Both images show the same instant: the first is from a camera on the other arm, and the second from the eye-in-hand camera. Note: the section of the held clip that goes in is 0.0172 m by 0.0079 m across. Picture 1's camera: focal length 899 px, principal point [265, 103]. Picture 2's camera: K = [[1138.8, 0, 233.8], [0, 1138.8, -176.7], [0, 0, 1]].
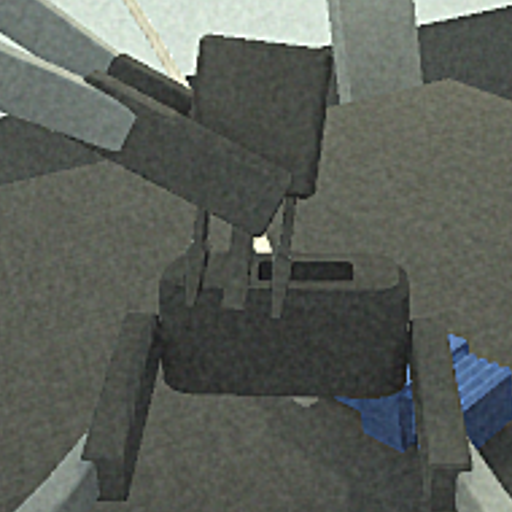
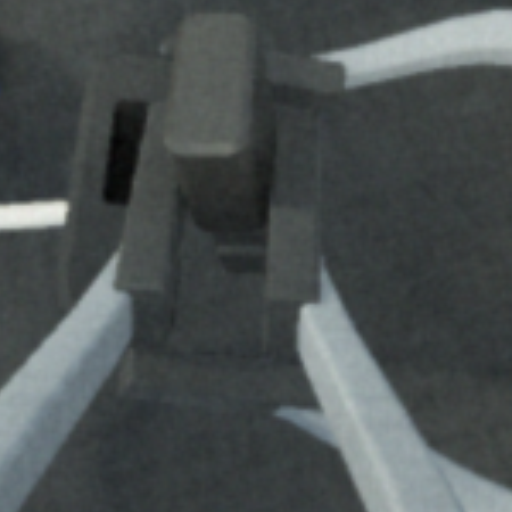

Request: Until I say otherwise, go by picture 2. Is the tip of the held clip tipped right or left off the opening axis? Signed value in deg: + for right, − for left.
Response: 12
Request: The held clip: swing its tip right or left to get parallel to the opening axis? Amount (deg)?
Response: Left, 12°
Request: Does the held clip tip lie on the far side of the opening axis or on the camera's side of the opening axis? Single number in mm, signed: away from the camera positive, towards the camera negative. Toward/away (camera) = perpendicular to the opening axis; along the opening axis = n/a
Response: -11.3
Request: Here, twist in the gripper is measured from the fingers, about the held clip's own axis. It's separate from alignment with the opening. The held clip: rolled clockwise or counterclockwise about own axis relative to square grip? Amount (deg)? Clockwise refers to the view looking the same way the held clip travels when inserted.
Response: 0°
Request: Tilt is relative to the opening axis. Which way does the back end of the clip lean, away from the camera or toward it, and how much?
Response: Away from the camera, 8 degrees.
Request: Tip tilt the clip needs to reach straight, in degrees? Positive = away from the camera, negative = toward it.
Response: +8°
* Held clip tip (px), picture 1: [234, 304]
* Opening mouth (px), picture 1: [305, 270]
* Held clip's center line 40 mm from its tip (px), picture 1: [265, 60]
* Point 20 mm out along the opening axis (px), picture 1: [305, 168]
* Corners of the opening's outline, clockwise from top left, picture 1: [259, 260], [352, 261], [354, 282], [255, 280]
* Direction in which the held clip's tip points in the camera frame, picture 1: [-0.13, 0.99, 0.07]
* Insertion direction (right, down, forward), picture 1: [0.01, 0.96, 0.27]
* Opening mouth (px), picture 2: [133, 152]
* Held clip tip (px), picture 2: [253, 224]
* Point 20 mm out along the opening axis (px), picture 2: [132, 104]
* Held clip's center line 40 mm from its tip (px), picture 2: [214, 88]
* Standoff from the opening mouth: 3.6 mm
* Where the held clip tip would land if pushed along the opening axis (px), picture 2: [252, 231]
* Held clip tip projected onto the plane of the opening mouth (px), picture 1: [235, 324]
